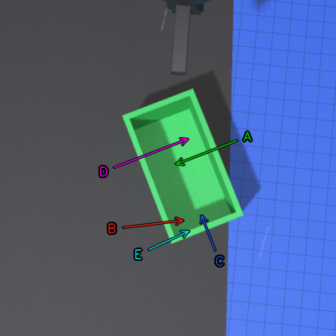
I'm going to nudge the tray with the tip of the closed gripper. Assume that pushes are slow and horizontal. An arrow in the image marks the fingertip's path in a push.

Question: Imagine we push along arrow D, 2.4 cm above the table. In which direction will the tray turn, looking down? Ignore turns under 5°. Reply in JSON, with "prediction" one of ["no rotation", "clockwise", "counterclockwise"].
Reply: {"prediction": "clockwise"}
